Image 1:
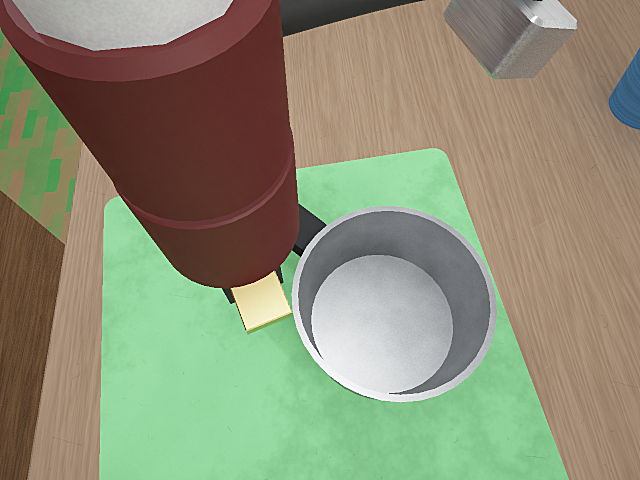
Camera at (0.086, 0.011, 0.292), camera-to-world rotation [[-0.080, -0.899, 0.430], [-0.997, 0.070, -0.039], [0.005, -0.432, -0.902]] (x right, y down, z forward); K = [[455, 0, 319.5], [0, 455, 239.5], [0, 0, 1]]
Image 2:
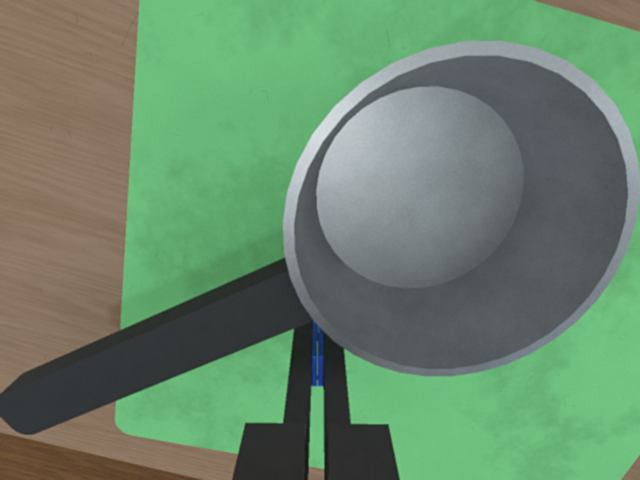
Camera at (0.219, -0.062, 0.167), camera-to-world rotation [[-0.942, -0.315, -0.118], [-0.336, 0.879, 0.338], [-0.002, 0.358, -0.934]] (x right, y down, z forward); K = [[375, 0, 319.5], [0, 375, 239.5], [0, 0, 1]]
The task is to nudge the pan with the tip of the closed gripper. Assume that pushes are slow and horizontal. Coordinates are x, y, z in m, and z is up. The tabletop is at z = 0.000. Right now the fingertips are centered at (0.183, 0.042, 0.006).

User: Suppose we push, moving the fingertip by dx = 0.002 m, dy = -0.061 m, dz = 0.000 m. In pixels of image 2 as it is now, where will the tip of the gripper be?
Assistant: (359, 220)

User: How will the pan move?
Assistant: It slides, and turns clockwise by about 10° (seen from above).

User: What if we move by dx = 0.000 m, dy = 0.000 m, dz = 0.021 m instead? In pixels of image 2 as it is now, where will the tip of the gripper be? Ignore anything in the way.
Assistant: (317, 356)

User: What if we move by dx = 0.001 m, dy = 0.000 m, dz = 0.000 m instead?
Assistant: (316, 329)
